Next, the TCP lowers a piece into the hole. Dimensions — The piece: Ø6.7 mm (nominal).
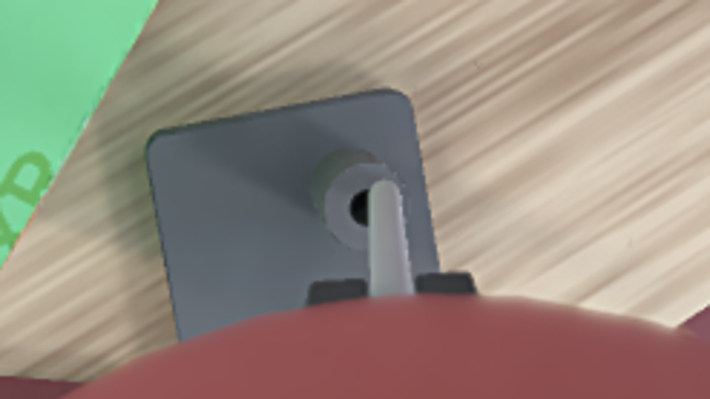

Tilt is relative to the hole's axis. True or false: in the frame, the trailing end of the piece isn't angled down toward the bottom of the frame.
False
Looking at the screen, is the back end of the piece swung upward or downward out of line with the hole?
downward
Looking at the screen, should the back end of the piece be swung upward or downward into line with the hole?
upward
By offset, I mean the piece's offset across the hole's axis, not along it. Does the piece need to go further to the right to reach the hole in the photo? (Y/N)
N
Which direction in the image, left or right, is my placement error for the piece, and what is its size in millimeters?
Right, 3.7 mm
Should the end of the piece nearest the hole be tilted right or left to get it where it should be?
left
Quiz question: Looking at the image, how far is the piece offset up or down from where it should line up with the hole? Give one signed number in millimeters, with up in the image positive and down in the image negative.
+2.8 mm
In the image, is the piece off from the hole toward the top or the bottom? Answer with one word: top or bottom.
top
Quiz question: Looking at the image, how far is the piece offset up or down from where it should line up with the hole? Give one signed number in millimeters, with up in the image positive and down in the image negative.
+2.8 mm
